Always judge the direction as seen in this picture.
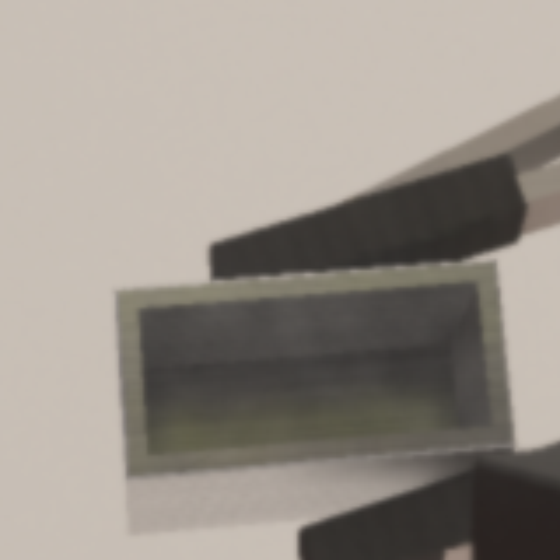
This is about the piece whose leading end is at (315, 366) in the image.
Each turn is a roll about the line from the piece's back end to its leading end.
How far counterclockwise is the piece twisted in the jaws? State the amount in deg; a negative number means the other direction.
-13
